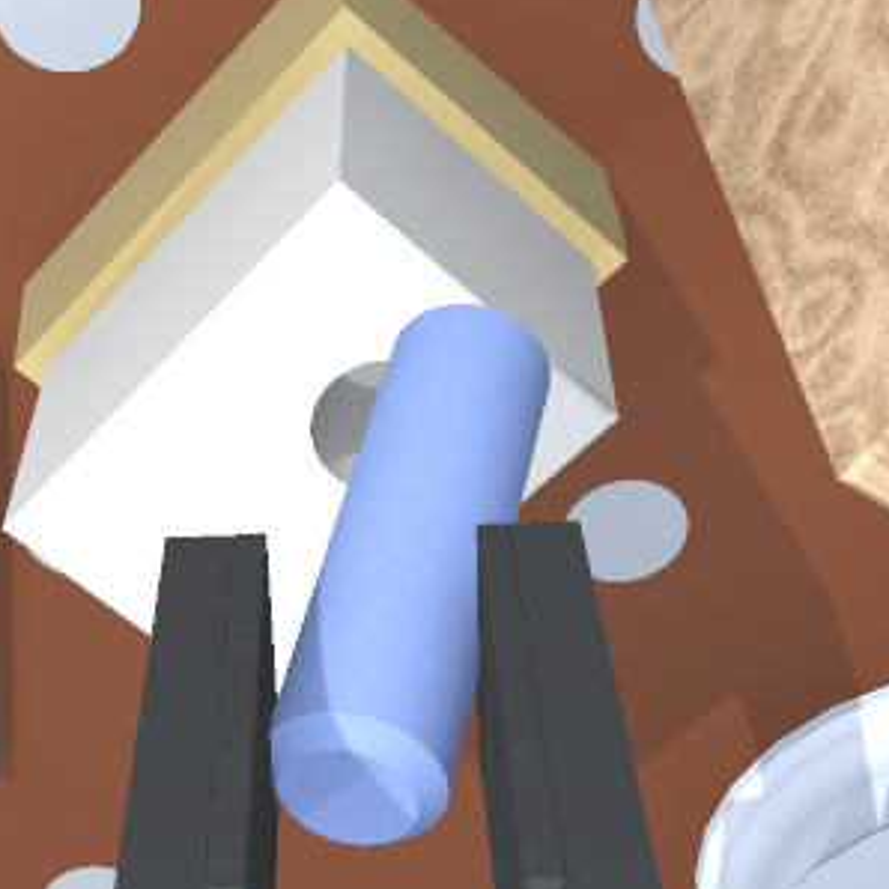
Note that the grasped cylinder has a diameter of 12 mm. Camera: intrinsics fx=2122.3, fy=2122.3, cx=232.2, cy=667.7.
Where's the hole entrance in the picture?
(388, 429)
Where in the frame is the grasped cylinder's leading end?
(474, 356)
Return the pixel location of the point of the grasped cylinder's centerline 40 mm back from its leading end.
(361, 748)
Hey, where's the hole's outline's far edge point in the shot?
(390, 495)
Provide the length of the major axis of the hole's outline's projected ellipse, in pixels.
155 px
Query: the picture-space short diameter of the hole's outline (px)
135 px
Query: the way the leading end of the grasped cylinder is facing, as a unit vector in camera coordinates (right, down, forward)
[0.25, -0.71, 0.66]
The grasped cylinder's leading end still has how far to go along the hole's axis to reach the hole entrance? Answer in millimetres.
6 mm
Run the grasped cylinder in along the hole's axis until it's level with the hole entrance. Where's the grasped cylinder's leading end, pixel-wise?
(471, 318)
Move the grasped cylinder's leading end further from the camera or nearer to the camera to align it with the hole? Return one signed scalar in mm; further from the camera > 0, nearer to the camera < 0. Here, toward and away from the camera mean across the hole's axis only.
10
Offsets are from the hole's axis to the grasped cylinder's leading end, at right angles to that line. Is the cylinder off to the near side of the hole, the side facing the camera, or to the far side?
near
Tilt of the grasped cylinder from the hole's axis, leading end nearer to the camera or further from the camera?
Nearer
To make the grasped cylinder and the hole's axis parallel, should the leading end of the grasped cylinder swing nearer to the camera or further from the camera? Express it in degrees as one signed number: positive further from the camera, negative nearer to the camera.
10
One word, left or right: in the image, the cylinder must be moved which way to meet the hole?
left
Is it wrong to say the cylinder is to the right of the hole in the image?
No
